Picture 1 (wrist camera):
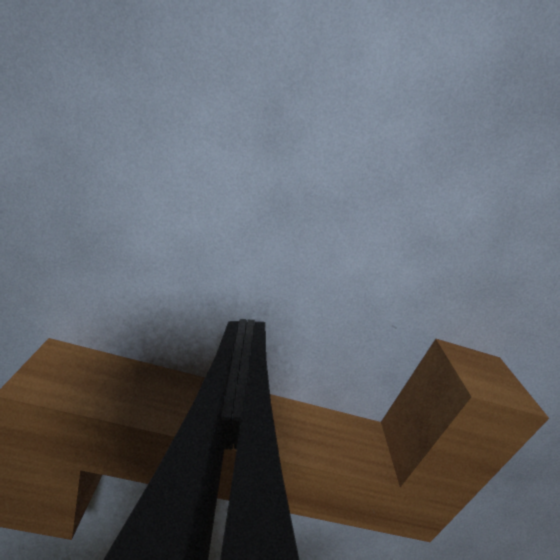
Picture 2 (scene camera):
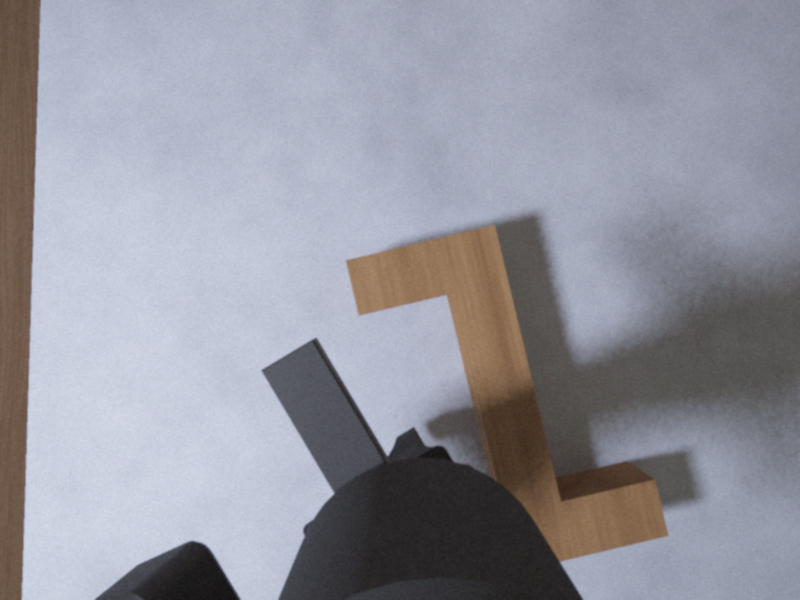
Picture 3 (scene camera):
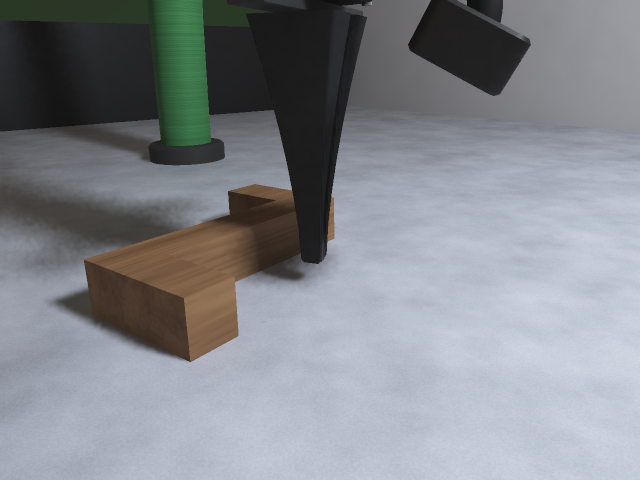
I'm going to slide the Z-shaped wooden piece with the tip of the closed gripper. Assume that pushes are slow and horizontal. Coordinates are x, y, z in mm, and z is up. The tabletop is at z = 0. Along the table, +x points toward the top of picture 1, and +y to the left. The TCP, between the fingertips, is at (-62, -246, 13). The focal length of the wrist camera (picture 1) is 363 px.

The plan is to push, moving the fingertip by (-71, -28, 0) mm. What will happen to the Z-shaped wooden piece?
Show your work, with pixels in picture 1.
The push goes from (247, 332) to (324, 476).
In picture 1, it goes mostly down.
The center of mass is at (245, 443).
The push's line passes right of the center of mass.
Pushing down, right of the center of mass, turns it clockwise.
Answer: It slides, and turns clockwise by about 15° (seen from above).

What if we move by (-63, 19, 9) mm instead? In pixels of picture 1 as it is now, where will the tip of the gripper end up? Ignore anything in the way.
(202, 485)
